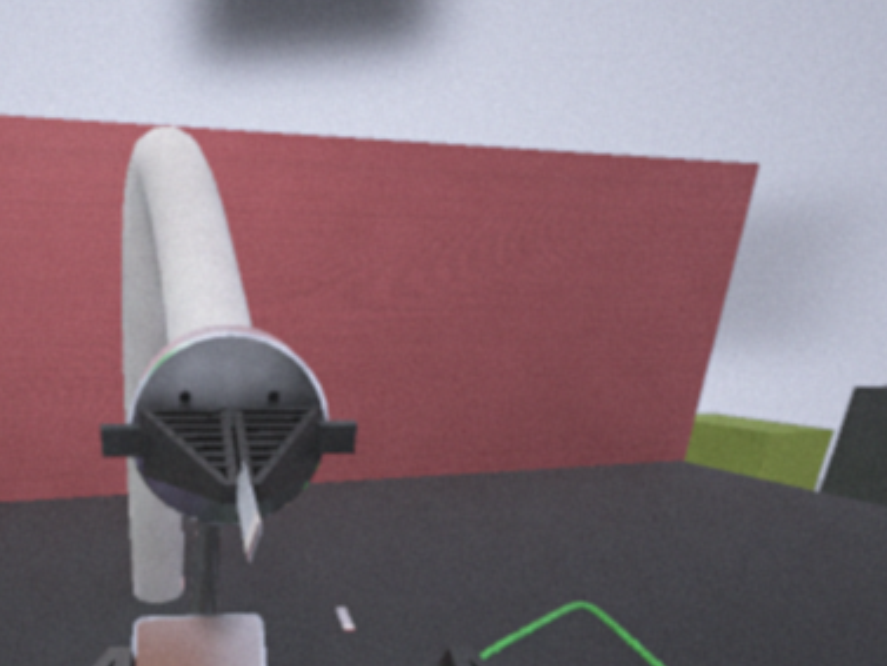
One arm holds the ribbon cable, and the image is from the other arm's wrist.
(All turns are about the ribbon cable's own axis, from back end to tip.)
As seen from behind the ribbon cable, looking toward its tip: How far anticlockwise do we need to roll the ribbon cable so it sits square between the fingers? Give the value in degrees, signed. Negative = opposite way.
-17
